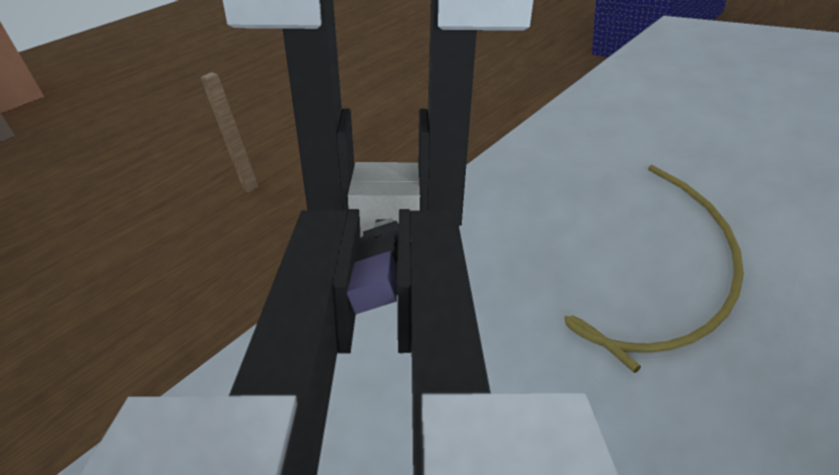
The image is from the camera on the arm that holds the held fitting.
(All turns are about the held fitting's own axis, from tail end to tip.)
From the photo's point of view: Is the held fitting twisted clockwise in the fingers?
No
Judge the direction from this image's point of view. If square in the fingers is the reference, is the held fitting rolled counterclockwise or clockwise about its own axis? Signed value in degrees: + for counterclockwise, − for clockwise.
19.0
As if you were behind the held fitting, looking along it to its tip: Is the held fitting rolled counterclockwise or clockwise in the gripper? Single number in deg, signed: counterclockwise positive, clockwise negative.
19.0
